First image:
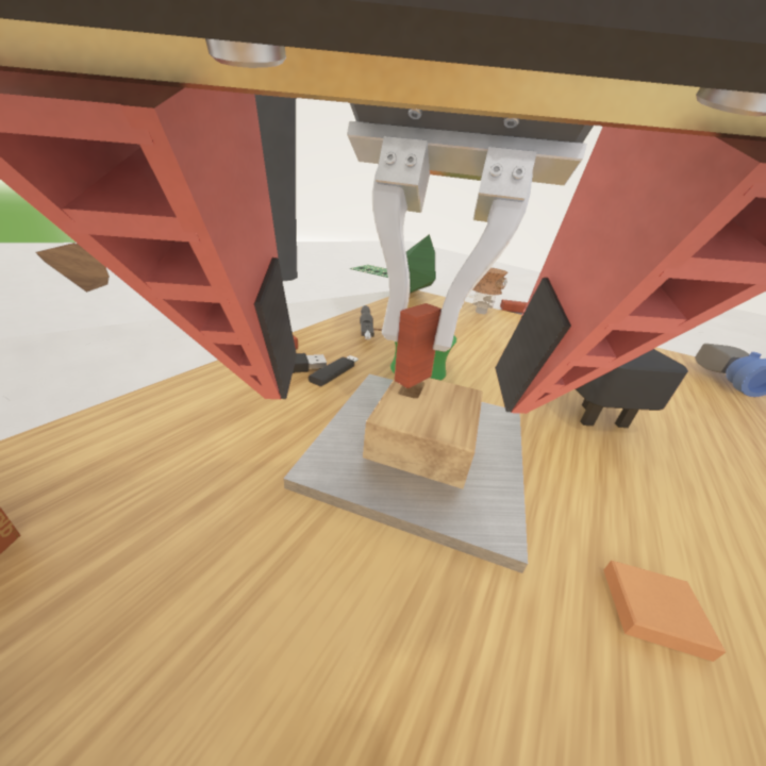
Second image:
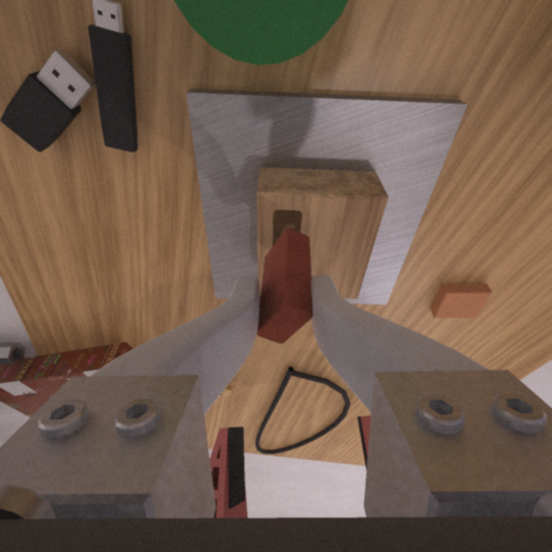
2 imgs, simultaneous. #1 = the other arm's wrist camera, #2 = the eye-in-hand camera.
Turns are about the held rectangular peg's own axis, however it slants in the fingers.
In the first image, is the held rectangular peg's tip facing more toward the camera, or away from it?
away

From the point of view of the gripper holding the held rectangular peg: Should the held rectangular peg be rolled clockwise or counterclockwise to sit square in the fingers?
counterclockwise

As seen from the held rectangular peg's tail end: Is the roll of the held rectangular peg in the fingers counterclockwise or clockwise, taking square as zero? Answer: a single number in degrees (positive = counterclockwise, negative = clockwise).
-32

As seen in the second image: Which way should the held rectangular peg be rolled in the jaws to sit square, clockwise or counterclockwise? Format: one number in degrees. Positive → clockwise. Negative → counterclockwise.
-32

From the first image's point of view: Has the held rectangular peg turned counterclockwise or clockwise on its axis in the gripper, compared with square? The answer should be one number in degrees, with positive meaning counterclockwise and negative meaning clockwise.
-32
